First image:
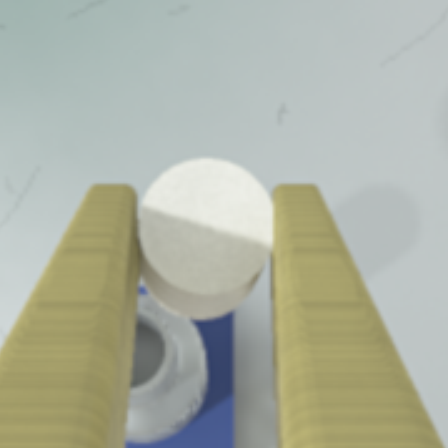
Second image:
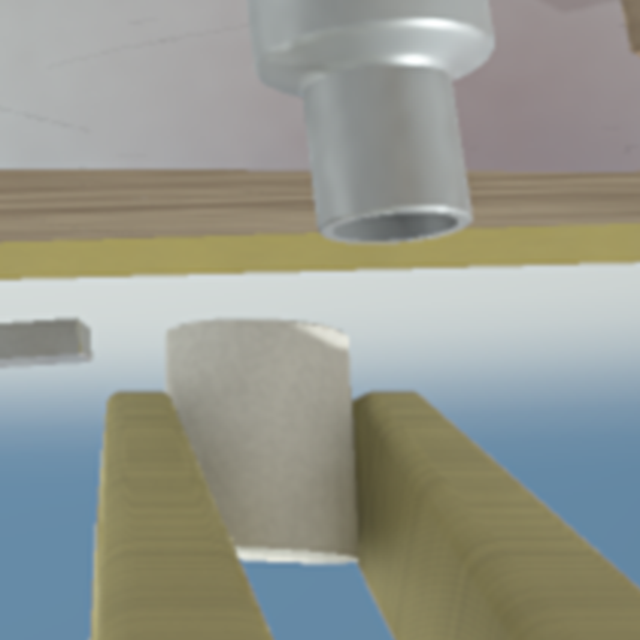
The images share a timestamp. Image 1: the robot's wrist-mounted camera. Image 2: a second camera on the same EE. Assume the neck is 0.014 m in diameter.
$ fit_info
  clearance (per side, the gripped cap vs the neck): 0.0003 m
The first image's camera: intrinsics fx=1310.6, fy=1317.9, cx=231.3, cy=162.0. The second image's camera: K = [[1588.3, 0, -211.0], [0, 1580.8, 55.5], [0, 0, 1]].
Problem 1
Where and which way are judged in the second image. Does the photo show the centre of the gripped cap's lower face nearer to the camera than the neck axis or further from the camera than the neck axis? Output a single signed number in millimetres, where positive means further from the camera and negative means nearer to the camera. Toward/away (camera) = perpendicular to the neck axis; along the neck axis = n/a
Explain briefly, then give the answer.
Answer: Leading end at [255, 335], neck at [394, 227]
Gap along the axis ≈ 8.2 mm
Pushed straight on, it lands at [247, 255]
Its miss has a component of 17.8 px further from the camera
Scale that way ≈ 2.22 px/mm
Offset = 17.8 / 2.22 = 8.0 mm
Answer: 8.0
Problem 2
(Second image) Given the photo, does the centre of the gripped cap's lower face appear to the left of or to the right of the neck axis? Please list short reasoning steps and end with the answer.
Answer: Leading end at [255, 335], neck at [394, 227]
Gap along the axis ≈ 8.2 mm
Pushed straight on, it lands at [247, 255]
Its miss has a component of 149.7 px to the left
Scale that way ≈ 10.53 px/mm
Offset = 149.7 / 10.53 = 14.2 mm
Answer: Left
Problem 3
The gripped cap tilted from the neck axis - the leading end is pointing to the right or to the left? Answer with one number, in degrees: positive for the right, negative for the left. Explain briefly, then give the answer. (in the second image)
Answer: Leading end at [255, 335]
20 mm back along its center line: [261, 539]
If it were straight, that would be at [276, 539]
The difference has a component of 14.7 px to the left
At about 10.68 px/mm, that's 14.7 / 10.68 = 1.4 mm
Its rear end leans asin(1.4 / 20) = 4° that way, so its leading end points to the right
Answer: 4
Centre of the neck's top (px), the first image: [126, 349]
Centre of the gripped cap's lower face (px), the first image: [199, 258]
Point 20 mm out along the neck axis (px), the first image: [115, 330]
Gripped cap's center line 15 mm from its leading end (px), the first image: [204, 236]
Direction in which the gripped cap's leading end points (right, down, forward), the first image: [-0.07, 0.27, 0.96]
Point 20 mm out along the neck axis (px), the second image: [423, 439]
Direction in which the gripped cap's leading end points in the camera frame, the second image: [0.07, -0.94, 0.34]
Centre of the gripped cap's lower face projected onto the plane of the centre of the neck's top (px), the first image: [200, 268]
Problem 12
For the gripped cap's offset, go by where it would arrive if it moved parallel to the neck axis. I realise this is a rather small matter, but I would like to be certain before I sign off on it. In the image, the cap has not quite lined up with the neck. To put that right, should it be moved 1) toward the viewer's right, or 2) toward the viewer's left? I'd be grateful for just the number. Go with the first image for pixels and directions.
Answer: 2
